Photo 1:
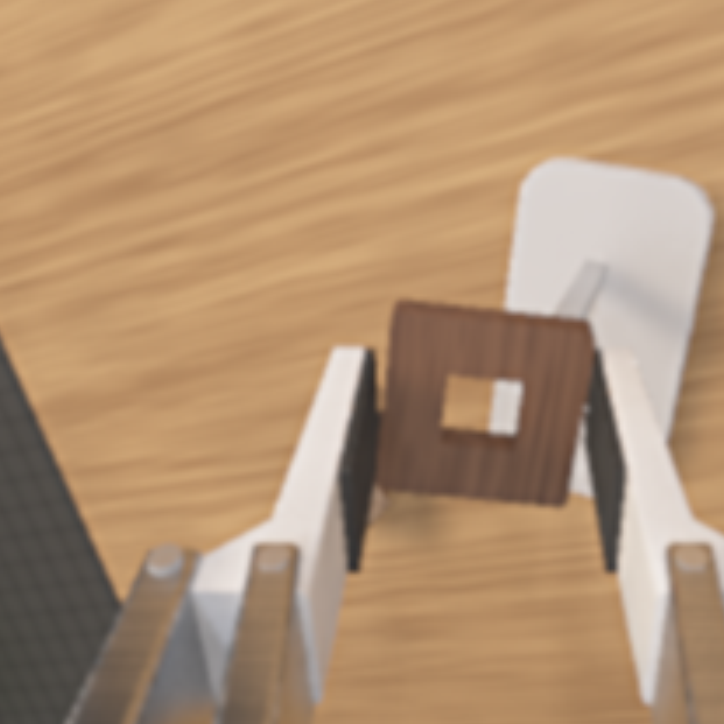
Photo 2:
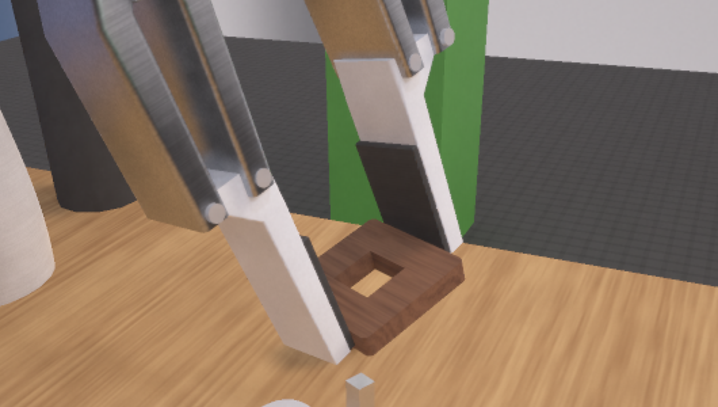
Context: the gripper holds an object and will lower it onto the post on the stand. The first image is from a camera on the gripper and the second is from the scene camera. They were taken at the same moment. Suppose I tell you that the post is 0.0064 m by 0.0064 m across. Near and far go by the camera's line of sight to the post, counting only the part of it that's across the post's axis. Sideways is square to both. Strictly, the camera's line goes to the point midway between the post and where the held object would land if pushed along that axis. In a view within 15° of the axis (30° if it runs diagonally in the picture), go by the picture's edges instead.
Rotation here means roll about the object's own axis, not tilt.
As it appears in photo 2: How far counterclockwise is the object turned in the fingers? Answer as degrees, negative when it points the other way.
-7
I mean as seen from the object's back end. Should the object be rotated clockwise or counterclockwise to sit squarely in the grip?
Counterclockwise
